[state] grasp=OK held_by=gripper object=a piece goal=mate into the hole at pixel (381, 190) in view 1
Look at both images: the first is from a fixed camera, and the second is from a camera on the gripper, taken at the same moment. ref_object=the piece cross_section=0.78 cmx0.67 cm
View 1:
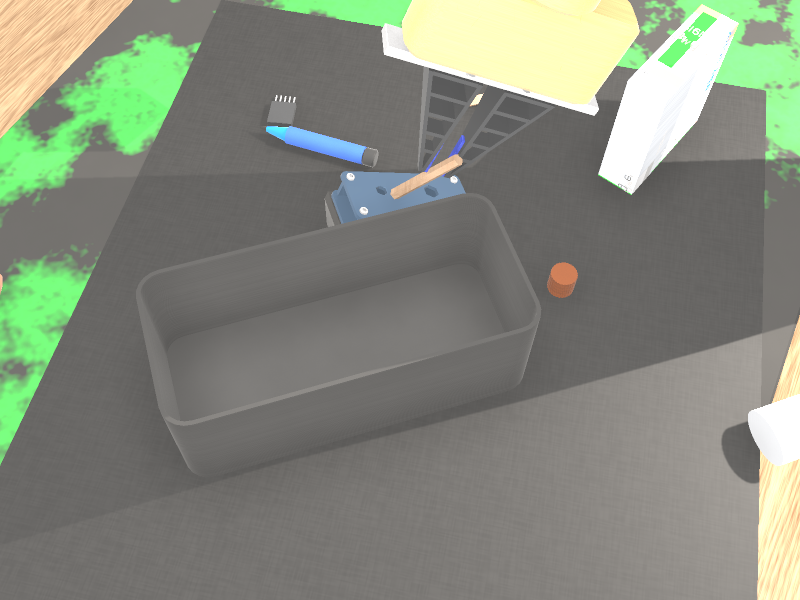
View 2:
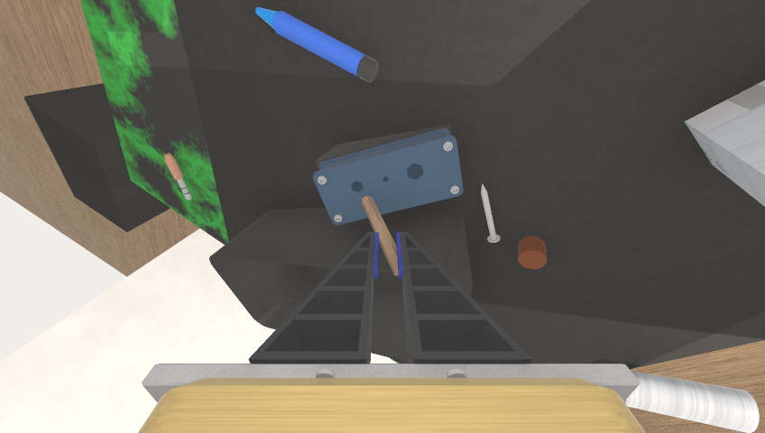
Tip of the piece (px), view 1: (394, 194)
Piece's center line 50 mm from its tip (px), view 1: (449, 164)
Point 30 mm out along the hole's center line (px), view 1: (399, 158)
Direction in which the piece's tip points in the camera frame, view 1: [-0.67, 0.28, 0.68]
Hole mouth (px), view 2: (357, 186)
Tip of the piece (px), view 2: (366, 200)
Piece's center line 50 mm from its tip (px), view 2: (395, 259)
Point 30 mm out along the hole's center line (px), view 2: (352, 208)
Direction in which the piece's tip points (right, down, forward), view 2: [-0.34, -0.67, 0.66]
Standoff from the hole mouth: 6 mm
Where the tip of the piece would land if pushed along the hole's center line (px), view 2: (367, 196)
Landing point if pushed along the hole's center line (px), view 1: (391, 199)

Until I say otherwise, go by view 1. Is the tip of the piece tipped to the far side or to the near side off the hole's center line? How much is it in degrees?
Far side, 4.8°

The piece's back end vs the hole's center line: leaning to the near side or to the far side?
Near side

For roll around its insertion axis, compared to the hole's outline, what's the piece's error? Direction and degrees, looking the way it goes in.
Clockwise 15.5°

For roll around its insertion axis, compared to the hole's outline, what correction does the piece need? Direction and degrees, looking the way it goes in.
Counterclockwise 15.5°

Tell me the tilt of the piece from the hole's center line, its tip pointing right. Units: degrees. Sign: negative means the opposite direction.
-23.8

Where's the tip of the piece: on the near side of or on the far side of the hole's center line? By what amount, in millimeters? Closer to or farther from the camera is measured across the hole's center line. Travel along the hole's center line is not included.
Near side, 4 mm

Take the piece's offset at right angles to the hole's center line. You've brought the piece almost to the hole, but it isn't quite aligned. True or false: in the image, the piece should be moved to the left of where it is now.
True

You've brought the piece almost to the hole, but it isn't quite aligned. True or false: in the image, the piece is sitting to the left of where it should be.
False

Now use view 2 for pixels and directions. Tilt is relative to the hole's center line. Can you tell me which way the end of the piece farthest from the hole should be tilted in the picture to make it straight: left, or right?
Left

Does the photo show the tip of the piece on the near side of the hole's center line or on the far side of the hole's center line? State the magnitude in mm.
Far side, 6 mm
